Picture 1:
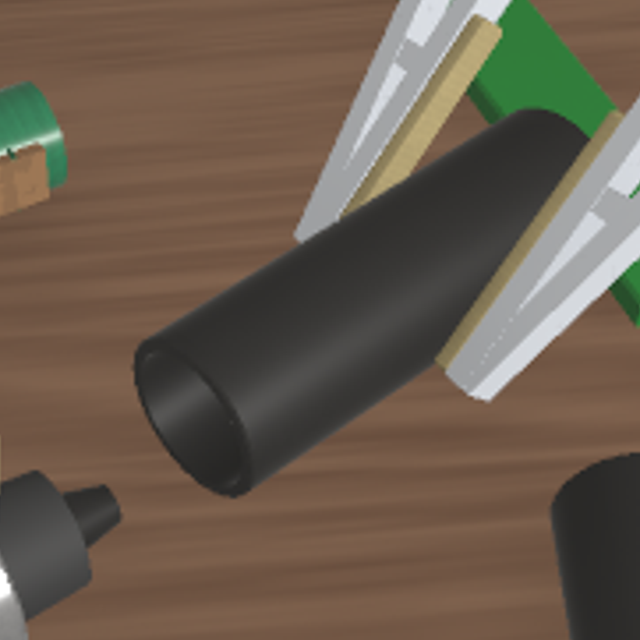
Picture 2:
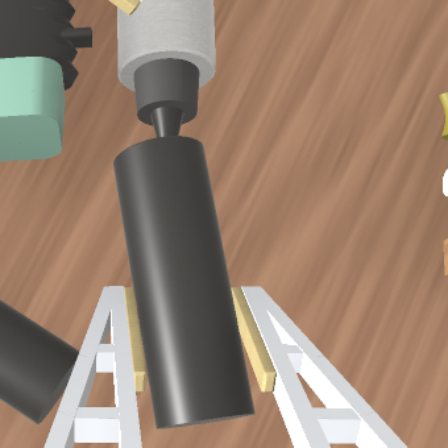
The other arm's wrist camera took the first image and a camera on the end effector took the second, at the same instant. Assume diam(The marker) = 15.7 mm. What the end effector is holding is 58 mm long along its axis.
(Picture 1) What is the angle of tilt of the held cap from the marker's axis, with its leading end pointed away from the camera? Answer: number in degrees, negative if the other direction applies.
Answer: -5
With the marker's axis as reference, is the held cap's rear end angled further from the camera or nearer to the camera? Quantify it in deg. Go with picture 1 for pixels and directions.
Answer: 5° further
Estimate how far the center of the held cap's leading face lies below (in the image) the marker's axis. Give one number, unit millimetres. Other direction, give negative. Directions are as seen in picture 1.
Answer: -4.6
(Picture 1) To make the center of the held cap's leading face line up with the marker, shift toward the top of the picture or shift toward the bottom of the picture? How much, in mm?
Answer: 4.6 mm down
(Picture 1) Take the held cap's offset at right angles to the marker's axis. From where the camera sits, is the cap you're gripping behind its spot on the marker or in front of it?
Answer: In front
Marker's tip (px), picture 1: (111, 503)
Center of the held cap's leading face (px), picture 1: (190, 420)
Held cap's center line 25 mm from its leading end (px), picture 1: (357, 311)
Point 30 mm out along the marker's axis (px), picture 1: (330, 398)
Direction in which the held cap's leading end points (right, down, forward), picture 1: [-0.78, 0.50, -0.38]
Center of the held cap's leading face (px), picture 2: (158, 155)
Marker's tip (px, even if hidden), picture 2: (167, 140)
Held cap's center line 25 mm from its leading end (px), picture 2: (177, 265)
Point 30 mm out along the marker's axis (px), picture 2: (169, 264)
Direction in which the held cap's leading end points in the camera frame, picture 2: [-0.14, -0.97, 0.21]
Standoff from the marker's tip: 8.6 mm
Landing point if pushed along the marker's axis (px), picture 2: (157, 119)
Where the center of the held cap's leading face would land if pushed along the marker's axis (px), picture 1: (121, 452)
